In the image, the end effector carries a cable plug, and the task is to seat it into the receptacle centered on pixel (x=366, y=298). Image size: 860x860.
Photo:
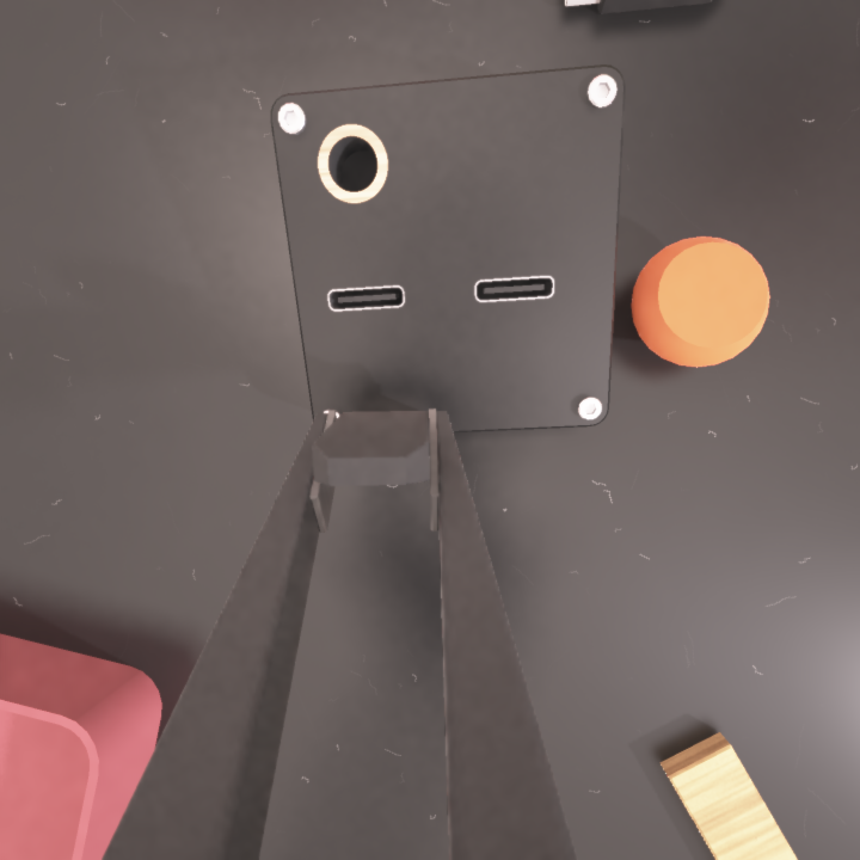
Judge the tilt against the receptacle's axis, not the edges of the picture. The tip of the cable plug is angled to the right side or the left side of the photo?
It is angled to the left side.

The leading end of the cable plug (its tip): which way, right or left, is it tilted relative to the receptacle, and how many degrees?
Left, 3°

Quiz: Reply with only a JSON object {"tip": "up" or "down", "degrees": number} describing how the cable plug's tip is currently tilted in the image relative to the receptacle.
{"tip": "down", "degrees": 5}

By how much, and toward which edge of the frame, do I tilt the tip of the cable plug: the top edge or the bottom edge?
5° toward the top edge

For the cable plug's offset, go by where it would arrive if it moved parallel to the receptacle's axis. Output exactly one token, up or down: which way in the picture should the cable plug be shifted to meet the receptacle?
up

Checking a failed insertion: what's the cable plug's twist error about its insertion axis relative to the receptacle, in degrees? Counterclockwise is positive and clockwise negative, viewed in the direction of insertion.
-3°

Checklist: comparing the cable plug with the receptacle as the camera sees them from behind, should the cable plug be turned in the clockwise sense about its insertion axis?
No

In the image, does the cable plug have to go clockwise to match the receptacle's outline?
No.

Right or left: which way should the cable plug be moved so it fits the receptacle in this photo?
left

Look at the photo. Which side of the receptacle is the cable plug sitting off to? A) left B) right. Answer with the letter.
B

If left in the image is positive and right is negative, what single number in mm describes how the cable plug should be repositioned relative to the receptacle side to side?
+5.0 mm
